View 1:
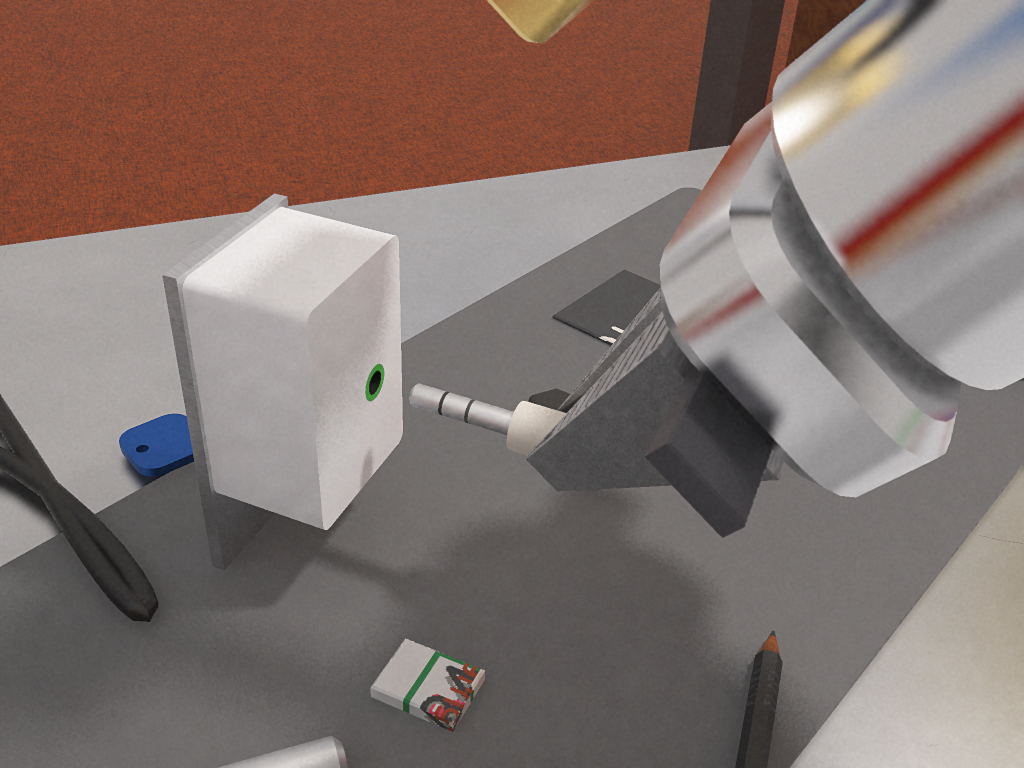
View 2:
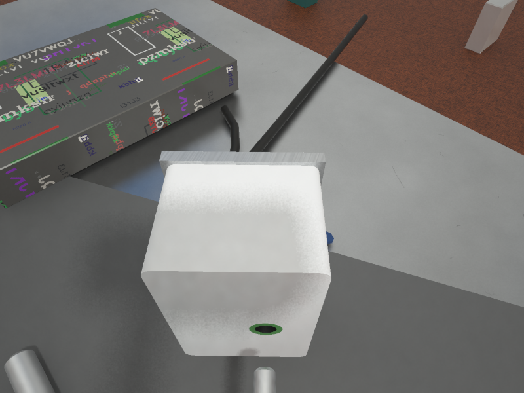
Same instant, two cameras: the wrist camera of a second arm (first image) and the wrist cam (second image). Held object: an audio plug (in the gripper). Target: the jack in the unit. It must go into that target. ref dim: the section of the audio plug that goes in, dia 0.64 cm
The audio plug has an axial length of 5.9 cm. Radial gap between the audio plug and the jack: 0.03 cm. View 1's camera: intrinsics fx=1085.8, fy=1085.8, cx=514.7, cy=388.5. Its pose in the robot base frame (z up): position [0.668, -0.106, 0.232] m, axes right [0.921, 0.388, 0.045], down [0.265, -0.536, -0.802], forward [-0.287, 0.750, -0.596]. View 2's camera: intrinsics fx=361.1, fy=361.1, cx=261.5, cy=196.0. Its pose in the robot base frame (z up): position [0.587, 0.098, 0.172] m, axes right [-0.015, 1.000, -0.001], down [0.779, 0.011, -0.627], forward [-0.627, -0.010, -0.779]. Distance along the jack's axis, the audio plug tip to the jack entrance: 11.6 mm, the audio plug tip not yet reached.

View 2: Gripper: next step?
It's lined up and straight, so push it straight in.
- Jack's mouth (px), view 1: (374, 382)
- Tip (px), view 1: (413, 394)
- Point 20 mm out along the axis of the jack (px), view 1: (441, 402)
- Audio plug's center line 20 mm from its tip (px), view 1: (481, 414)
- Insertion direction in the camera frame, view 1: [-0.92, -0.26, 0.29]
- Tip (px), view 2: (264, 369)
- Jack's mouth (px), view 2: (265, 329)
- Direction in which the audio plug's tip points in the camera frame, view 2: [0.02, -0.78, 0.63]
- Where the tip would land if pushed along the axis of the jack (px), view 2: (265, 329)
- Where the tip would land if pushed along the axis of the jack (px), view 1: (374, 382)
